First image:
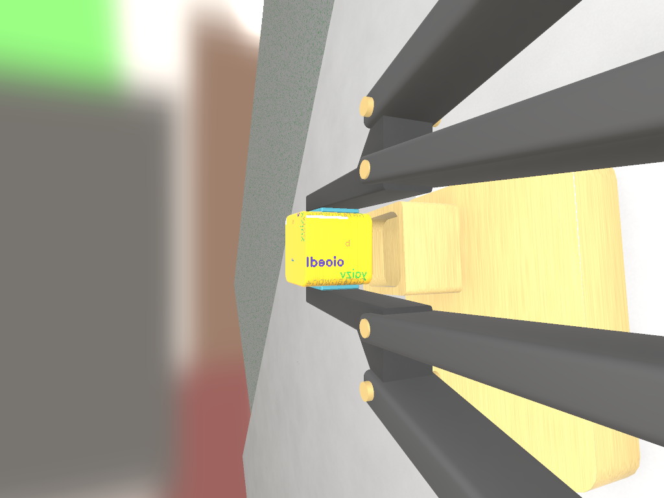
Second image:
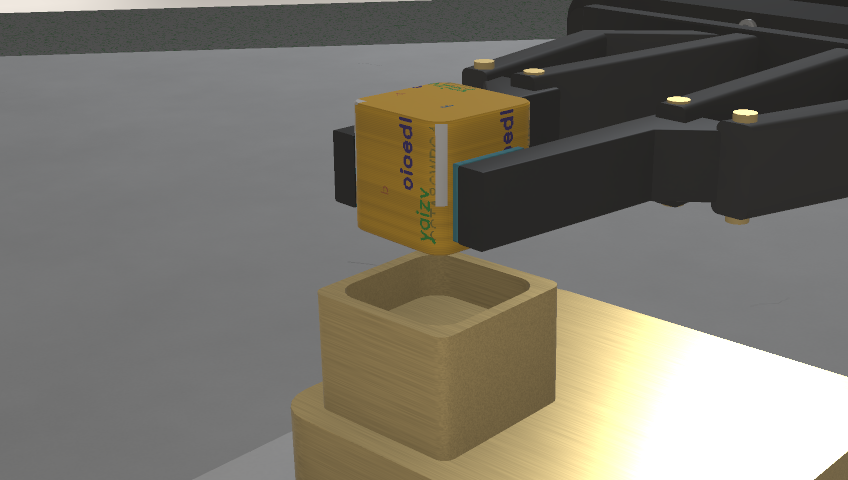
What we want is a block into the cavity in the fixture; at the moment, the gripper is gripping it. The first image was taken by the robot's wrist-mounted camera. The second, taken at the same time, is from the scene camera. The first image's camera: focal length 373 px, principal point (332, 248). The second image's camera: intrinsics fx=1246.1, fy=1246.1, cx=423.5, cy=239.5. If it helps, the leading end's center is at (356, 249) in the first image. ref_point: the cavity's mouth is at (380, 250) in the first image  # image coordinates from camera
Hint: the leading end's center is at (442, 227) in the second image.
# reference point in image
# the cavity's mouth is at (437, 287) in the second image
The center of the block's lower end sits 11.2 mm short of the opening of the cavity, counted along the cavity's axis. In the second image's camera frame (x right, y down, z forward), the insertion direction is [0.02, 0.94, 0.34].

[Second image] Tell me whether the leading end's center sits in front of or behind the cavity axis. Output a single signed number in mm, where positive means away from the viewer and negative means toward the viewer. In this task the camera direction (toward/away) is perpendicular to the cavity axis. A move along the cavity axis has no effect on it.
+2.0

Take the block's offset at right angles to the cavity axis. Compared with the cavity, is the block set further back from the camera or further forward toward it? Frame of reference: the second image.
Further back

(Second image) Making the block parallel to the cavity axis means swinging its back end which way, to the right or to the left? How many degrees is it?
1° left

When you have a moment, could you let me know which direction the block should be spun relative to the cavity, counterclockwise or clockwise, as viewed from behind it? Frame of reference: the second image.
Counterclockwise

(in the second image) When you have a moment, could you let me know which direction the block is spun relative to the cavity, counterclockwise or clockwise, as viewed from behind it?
Clockwise

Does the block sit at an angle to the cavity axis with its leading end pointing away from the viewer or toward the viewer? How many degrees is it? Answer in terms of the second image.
1° toward

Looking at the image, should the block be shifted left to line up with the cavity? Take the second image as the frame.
Yes

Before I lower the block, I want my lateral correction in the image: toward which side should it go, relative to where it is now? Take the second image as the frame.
The left.

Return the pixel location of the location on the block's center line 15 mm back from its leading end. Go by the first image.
(318, 249)

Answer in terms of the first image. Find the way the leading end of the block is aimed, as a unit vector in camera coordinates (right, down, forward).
[0.92, 0.00, 0.38]

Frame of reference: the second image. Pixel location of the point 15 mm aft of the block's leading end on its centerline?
(442, 148)

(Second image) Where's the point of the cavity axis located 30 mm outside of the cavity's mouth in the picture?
(434, 132)

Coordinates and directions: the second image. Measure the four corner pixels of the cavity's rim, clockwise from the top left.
(332, 290), (433, 250), (541, 284), (442, 330)

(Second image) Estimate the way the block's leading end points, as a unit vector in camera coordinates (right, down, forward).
[0.01, 0.94, 0.33]

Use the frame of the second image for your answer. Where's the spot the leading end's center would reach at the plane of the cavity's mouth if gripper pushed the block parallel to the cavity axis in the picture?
(443, 283)

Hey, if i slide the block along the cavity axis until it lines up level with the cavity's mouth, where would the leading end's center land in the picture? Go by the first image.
(383, 248)

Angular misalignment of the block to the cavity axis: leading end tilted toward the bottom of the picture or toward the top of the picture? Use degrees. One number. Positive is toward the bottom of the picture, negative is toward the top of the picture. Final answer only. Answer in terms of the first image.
0

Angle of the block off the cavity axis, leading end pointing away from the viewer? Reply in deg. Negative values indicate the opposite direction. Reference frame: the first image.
+1
